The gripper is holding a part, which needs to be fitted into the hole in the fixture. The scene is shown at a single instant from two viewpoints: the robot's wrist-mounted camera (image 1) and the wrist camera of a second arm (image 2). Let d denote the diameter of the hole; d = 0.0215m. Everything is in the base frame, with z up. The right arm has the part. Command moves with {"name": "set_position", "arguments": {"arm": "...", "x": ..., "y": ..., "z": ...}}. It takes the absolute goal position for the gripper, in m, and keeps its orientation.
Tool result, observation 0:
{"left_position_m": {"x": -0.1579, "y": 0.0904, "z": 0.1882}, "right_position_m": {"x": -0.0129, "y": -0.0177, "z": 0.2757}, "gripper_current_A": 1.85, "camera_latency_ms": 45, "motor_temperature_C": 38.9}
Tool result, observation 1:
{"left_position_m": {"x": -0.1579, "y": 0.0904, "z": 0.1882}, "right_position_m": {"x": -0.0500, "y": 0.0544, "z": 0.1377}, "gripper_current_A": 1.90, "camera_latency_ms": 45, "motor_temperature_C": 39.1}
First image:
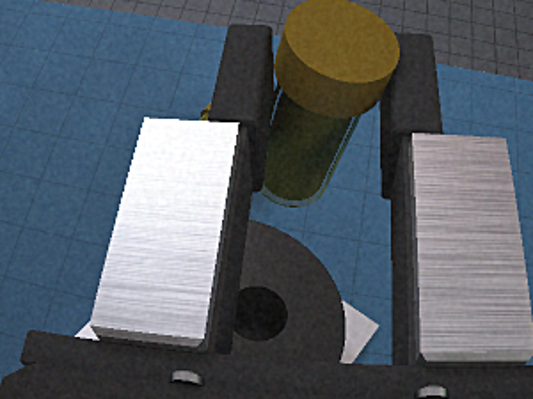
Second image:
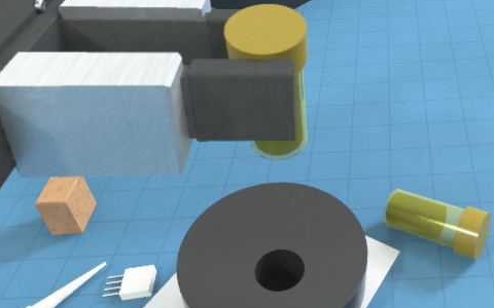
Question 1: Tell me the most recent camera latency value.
45 ms
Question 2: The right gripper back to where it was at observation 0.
{"name": "set_position", "arguments": {"arm": "right", "x": -0.0129, "y": -0.0177, "z": 0.2757}}
